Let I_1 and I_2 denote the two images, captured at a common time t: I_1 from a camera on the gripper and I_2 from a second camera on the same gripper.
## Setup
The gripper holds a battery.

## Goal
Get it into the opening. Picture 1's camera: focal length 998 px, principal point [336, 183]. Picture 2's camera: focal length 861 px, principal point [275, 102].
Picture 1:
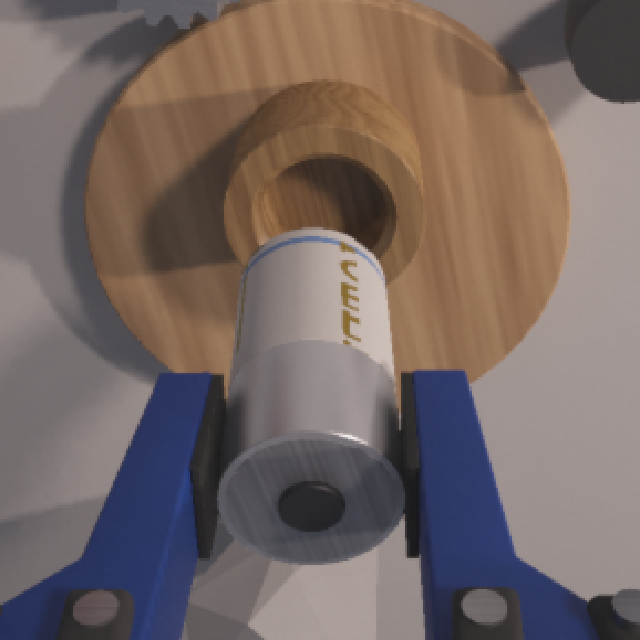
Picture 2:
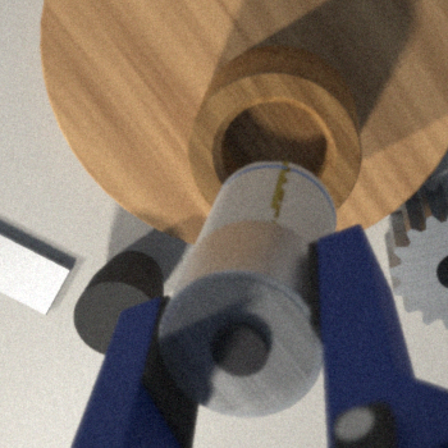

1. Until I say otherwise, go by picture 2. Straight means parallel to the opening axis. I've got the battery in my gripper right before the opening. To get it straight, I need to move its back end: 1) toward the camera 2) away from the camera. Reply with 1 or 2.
2

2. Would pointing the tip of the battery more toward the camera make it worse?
No

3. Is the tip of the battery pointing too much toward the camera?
No

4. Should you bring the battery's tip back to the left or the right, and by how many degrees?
The left, 3°

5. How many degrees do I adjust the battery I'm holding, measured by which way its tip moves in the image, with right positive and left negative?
-3°

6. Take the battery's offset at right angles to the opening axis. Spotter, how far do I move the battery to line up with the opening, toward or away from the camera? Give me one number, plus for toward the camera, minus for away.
+2 mm

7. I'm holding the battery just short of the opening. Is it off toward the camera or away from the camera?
It's off away from the camera.

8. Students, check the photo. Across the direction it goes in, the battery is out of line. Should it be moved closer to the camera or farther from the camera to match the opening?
Closer

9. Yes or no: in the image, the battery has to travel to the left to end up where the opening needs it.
Yes
